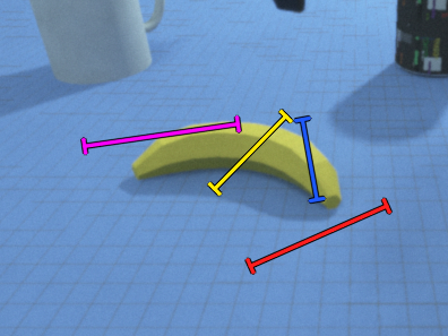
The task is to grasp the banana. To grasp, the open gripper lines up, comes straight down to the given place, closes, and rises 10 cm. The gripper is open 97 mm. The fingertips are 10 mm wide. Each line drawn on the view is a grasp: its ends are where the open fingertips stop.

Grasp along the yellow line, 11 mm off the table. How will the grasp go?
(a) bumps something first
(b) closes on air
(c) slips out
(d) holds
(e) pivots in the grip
d
